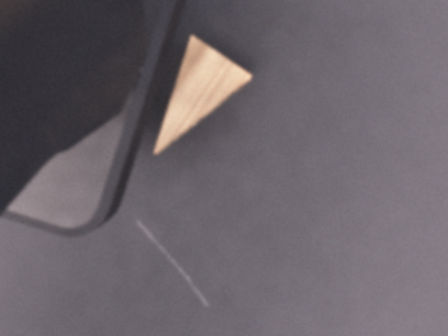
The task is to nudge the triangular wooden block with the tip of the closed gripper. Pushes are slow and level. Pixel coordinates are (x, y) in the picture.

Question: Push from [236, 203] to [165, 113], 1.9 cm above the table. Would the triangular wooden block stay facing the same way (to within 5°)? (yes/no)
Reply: no
